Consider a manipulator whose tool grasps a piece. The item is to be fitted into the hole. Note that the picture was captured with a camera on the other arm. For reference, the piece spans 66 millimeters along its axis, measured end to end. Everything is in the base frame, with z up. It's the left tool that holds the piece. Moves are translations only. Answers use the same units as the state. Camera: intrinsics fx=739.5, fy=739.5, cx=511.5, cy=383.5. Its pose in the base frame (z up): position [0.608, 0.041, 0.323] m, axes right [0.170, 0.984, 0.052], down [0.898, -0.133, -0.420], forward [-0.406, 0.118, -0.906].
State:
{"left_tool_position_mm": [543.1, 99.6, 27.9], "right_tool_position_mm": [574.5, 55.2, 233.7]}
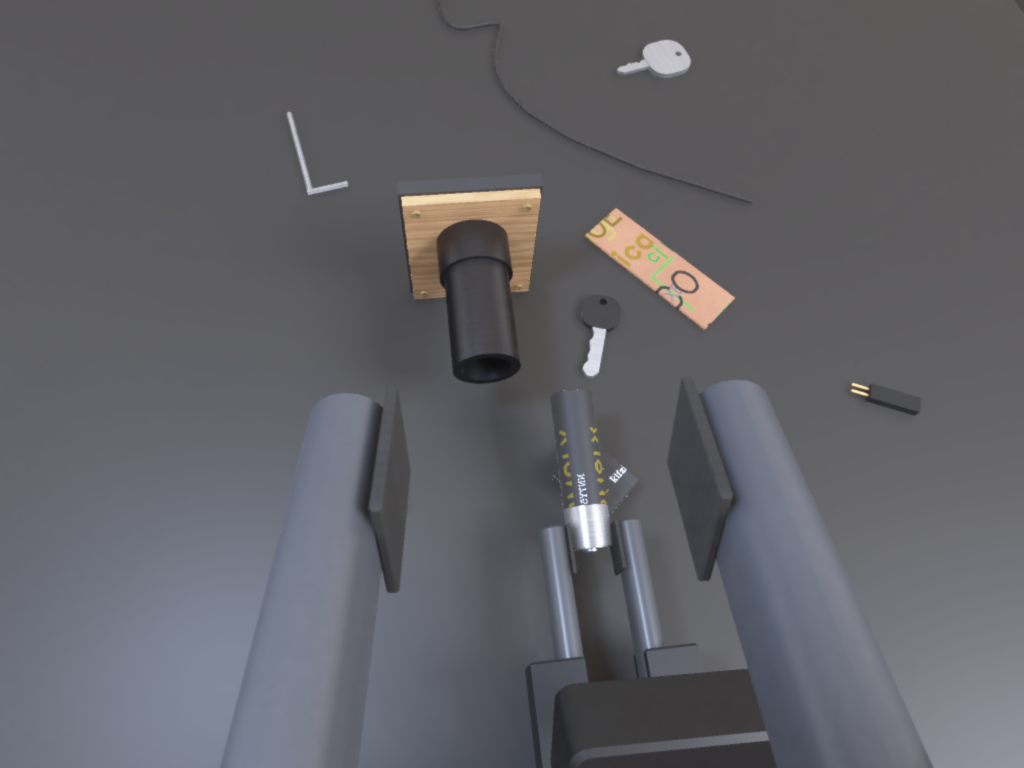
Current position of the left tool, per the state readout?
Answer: [543.1, 99.6, 27.9]
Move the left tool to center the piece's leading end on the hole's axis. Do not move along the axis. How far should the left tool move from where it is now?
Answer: [-1.9, -35.5, 12.0]
